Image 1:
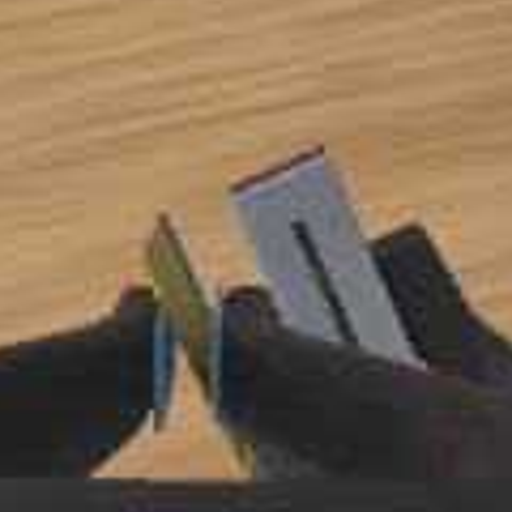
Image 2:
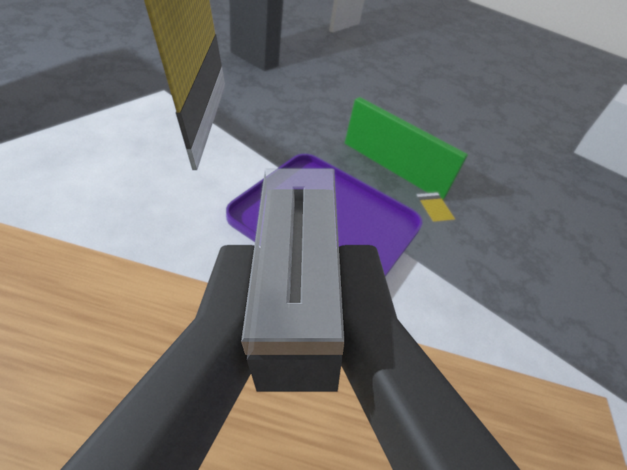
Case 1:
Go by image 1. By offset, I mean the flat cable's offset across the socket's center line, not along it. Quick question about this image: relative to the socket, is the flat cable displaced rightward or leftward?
It's displaced leftward.
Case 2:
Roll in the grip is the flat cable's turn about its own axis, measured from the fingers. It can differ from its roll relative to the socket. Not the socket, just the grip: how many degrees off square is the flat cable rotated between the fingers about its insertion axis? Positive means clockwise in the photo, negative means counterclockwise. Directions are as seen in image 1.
-25°
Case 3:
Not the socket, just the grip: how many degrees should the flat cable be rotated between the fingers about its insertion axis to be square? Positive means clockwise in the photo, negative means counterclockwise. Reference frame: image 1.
25°
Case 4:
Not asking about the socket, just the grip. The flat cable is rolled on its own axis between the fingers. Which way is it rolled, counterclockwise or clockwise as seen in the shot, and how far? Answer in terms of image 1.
Counterclockwise, 25°
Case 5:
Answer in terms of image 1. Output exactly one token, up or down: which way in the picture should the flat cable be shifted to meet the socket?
down
